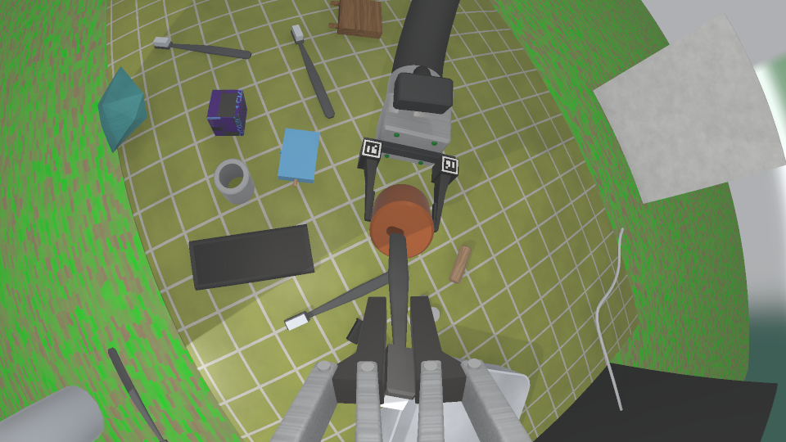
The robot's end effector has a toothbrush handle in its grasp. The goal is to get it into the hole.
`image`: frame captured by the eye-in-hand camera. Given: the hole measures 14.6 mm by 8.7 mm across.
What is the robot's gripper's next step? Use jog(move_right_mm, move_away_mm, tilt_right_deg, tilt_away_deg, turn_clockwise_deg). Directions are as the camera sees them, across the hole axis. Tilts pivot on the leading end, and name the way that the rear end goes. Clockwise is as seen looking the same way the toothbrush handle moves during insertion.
jog(-2.0, 6.6, -1, 4, 4)
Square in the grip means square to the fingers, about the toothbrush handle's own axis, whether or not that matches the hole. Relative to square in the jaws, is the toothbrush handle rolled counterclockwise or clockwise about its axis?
clockwise
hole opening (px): (395, 232)
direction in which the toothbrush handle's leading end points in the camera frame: [0.01, -0.35, 0.94]
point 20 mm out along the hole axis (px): (394, 244)
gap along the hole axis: 18.6 mm
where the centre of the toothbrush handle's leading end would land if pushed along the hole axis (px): (397, 224)
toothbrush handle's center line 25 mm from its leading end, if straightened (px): (397, 253)
